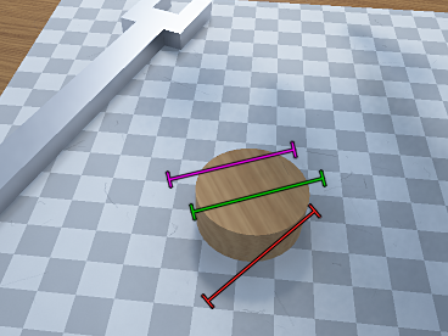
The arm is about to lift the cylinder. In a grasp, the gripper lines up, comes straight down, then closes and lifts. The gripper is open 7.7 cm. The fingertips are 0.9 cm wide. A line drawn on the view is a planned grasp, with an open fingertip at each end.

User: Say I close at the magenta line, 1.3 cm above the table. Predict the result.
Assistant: It slips out as the fingers close.
